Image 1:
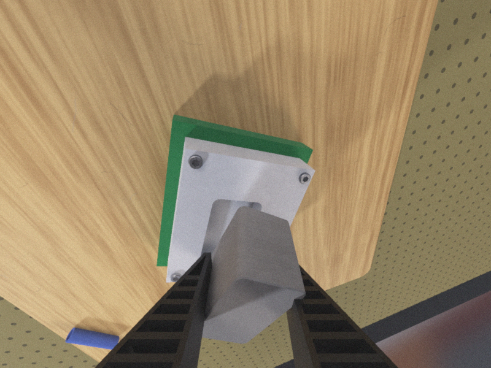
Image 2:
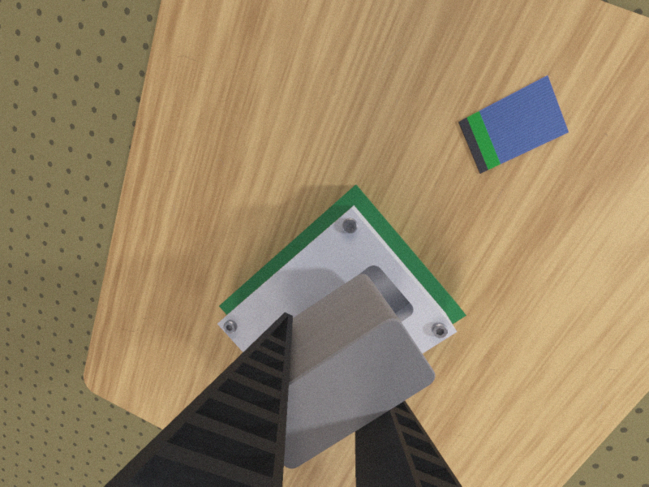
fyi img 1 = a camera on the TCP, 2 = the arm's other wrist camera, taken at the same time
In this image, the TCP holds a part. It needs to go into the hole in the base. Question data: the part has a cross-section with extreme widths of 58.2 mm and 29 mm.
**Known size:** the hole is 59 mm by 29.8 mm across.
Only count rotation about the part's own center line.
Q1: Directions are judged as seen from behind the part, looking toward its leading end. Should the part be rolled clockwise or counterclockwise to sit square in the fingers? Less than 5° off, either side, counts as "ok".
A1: counterclockwise

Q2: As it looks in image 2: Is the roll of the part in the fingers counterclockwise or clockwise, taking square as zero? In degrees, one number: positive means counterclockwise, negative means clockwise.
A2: -24

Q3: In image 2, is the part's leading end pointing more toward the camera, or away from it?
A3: away
